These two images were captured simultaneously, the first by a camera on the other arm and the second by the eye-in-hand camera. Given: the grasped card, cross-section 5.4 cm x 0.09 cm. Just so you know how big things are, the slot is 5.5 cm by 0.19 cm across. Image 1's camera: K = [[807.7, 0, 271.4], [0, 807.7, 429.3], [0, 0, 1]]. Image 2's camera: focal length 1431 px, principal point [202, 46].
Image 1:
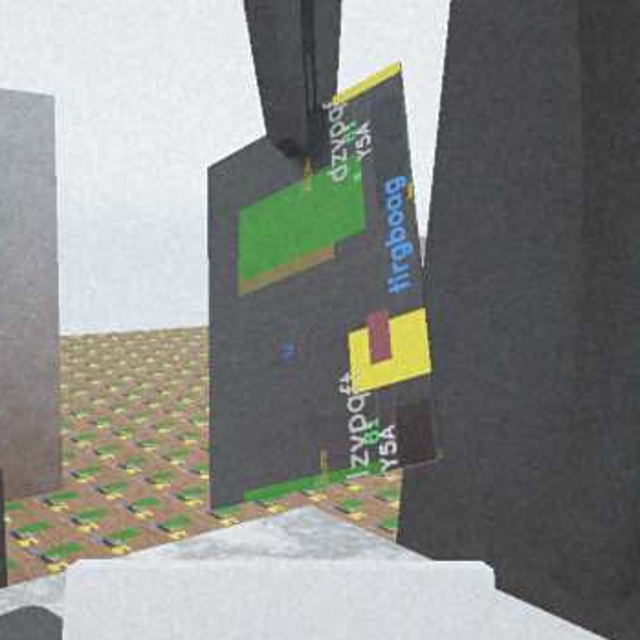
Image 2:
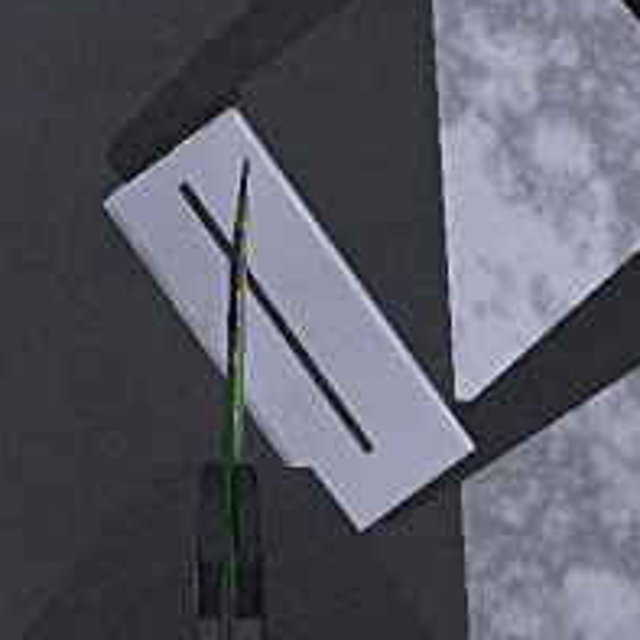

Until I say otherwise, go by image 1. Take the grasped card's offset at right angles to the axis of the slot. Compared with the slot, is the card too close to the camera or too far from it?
Too far
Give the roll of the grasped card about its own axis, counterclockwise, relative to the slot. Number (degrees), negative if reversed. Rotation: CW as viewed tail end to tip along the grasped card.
-37
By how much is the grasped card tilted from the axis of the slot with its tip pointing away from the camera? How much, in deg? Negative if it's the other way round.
-4
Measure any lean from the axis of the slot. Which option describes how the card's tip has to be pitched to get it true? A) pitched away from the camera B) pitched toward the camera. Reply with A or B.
A
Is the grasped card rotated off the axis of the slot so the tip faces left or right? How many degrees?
Right, 2°
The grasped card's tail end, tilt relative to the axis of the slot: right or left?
Left
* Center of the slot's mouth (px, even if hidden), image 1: [293, 566]
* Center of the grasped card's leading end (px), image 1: [314, 487]
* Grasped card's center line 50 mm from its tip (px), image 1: [302, 258]
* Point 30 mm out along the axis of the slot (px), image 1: [293, 408]
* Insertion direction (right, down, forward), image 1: [-0.01, 0.97, -0.24]
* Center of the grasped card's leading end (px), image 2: [242, 327]
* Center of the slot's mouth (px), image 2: [275, 317]
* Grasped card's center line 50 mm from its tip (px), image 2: [235, 422]
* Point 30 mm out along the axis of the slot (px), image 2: [284, 347]
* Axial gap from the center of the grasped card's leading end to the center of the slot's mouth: 15.5 mm
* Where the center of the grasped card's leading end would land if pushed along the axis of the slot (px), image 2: [240, 313]
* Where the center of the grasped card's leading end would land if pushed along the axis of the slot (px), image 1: [315, 568]
